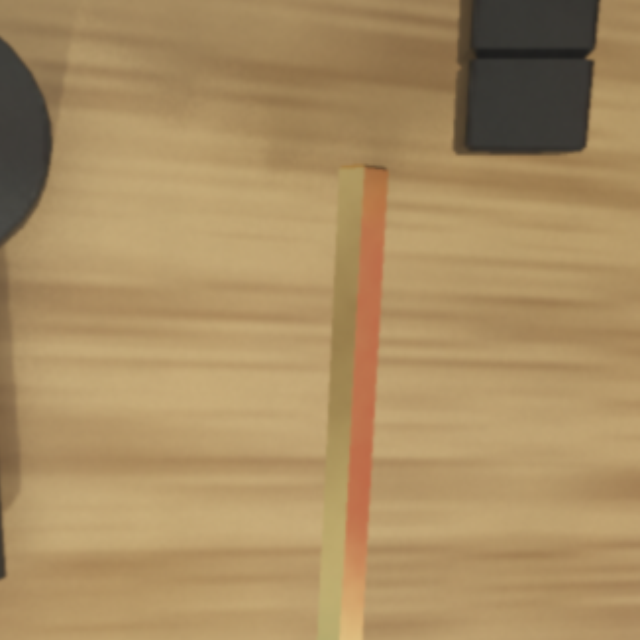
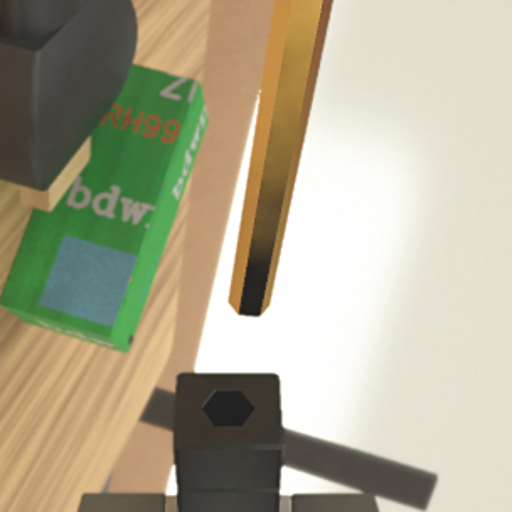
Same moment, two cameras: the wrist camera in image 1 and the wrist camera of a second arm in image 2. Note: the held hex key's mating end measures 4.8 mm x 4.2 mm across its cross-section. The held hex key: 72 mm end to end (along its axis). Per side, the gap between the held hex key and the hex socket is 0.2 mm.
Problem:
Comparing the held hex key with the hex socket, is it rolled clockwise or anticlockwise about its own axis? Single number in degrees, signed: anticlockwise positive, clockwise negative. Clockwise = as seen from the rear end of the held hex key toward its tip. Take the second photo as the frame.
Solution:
0
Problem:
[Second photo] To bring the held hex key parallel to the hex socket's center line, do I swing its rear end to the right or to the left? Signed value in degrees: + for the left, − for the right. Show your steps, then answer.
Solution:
Tip at (248, 306)
30 mm back along its center line: (295, 45)
If it were straight, that would be at (254, 48)
The difference has a component of 41.9 px to the right
At about 11.87 px/mm, that's 41.9 / 11.87 = 3.5 mm
Its rear end leans asin(3.5 / 30) = 7° that way, so its tip points to the left
=> 7
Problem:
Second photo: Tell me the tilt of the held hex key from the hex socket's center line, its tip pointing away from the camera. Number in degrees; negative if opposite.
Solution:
-2
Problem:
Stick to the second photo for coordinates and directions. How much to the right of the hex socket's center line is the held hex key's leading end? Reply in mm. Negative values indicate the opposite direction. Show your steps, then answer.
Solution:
Tip at (248, 306), hex socket at (228, 407)
Gap along the axis ≈ 1.2 mm
Pushed straight in, it lands at (248, 314)
Its miss has a component of 18.6 px to the right
Scale that way ≈ 9.56 px/mm
Offset = 18.6 / 9.56 = 1.9 mm
=> 1.9
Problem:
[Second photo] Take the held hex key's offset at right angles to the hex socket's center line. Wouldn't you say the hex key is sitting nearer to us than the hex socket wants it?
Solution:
No
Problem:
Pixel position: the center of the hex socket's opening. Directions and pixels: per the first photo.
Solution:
(515, 153)
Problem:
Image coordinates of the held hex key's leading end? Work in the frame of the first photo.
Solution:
(363, 167)
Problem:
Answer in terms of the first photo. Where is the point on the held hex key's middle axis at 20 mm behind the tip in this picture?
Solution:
(351, 404)
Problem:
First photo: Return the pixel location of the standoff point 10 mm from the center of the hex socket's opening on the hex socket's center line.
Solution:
(507, 273)
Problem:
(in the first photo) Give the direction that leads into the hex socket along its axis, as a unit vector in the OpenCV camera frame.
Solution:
[0.00, -0.94, -0.34]
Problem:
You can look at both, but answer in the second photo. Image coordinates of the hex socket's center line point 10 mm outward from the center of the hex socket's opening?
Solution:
(228, 337)
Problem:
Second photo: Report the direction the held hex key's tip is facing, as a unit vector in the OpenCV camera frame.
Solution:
[-0.12, 0.71, 0.69]
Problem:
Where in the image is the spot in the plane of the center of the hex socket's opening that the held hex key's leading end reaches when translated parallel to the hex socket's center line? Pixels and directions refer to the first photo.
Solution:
(364, 152)
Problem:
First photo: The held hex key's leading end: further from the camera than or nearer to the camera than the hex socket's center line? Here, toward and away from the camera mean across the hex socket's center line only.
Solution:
Nearer
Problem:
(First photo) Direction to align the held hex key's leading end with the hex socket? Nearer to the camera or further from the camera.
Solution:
Further
